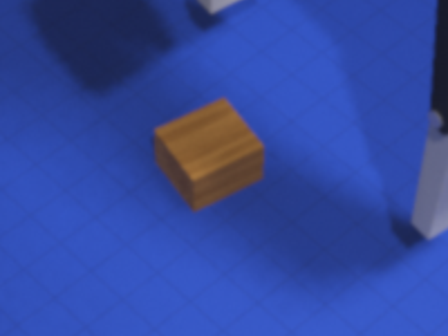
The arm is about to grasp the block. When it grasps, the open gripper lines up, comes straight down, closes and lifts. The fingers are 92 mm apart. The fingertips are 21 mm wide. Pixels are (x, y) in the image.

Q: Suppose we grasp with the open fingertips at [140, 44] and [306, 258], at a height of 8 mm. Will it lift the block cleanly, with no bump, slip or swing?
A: Yes
